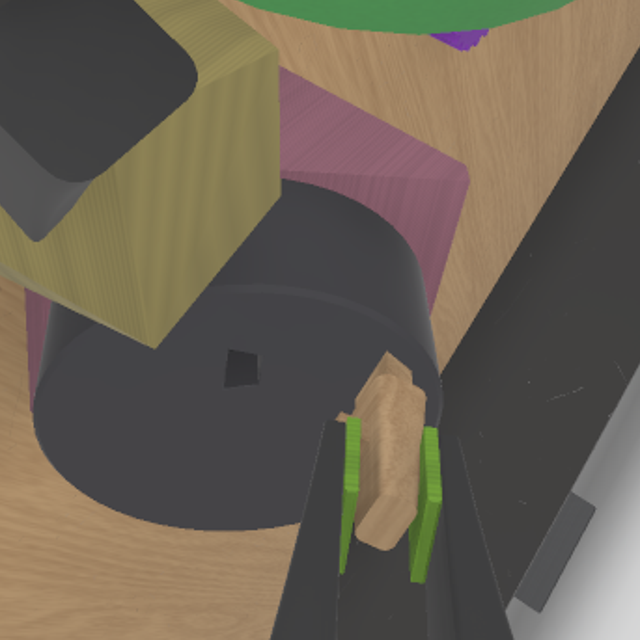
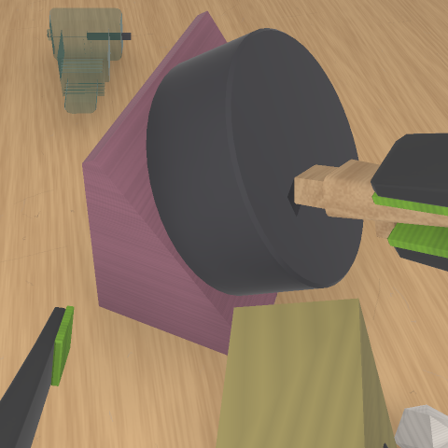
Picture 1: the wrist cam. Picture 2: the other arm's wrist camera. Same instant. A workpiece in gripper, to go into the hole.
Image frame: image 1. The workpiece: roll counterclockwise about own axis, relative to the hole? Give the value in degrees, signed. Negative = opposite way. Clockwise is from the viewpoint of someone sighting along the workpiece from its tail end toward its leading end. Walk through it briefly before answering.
Across its leading end, its midline runs from (371, 373) to (399, 386)
Matched to the hole, that would run from (370, 378) to (401, 382)
So it's rolled about 21° clockwise
Final answer: -21

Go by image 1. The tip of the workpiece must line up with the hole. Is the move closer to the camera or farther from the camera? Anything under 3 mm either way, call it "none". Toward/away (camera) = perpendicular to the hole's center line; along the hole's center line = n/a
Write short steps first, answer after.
Image 1: leading end at (385, 380), hole at (243, 370)
Image 2: leading end at (306, 182), hole at (296, 194)
Let g be the gap along the axis, d the offset away from image 1's camera, and s the offset to the right in image 1
s ≈ 26.8 mm
In image 1 it looks 2.5 mm out along the axis: 0.79 g + 0.61 d - 0.04 s = 2.5
In image 2 it looks -2.4 mm across the axis (down is positive): -0.73 d - 0.68 s = -2.4
Solving: g = 21.3 mm, d = -21.7 mm
Final answer: farther

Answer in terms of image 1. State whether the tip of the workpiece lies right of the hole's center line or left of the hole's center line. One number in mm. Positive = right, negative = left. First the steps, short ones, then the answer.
Leading end at (385, 380), hole at (243, 370)
Gap along the axis ≈ 21.4 mm
Pushed straight in, it lands at (374, 289)
Its miss has a component of 135.5 px right
Scale that way ≈ 5.06 px/mm
Offset = 135.5 / 5.06 = 26.8 mm
Final answer: 26.8

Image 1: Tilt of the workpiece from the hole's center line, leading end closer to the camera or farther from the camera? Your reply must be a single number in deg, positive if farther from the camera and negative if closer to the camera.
19

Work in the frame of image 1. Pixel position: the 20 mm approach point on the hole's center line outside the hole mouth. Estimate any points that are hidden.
(243, 455)

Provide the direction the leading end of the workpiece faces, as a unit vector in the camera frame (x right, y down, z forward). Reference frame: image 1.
[-0.01, -0.34, 0.94]

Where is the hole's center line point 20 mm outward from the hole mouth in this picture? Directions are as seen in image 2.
(357, 182)

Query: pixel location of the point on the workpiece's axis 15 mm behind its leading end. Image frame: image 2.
(363, 190)

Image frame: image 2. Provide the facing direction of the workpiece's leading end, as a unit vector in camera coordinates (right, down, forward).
[-0.69, -0.09, 0.72]

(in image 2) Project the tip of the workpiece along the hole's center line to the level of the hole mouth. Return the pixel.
(232, 198)

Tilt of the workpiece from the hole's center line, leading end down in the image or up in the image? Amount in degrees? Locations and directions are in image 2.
up, 17 degrees

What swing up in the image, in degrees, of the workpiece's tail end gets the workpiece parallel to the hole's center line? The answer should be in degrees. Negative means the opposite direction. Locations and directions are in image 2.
17
